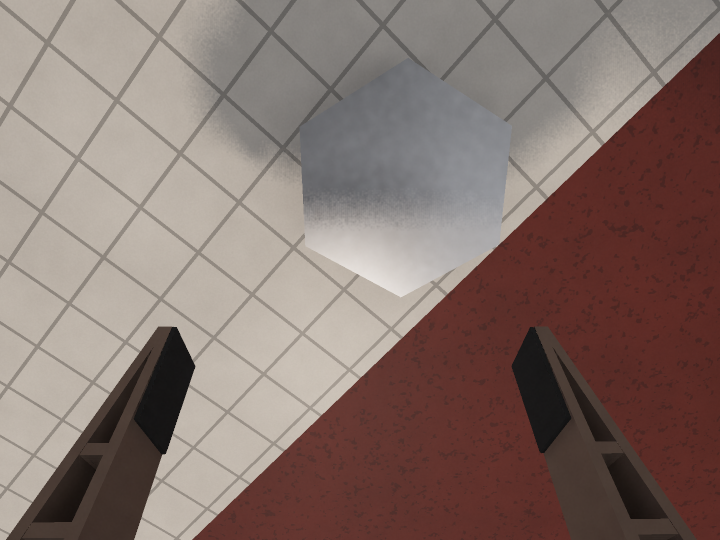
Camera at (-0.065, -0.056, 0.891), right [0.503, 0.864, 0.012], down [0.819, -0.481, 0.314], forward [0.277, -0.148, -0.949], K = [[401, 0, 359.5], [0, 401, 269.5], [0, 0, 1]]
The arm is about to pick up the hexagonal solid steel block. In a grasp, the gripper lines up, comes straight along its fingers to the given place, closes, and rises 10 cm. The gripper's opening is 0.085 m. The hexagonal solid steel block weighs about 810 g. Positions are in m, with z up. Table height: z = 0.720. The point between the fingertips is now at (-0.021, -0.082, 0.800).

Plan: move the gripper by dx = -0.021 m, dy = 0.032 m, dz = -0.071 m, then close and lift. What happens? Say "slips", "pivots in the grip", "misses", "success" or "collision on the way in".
success

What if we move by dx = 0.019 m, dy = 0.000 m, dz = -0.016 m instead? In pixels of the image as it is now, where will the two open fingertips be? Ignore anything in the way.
(245, 368) and (523, 368)

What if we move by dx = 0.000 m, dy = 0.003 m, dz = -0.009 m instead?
(209, 325) and (518, 325)
